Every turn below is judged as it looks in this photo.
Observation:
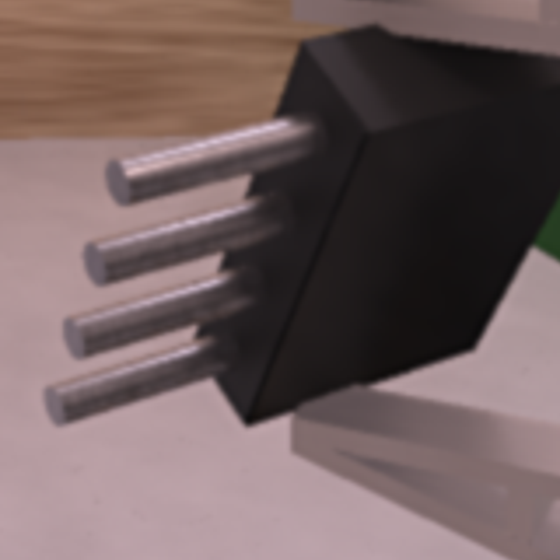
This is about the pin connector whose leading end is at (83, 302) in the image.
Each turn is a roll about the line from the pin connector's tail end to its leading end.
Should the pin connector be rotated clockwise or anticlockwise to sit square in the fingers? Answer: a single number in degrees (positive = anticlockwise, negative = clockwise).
+27

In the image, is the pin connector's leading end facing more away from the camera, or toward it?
toward
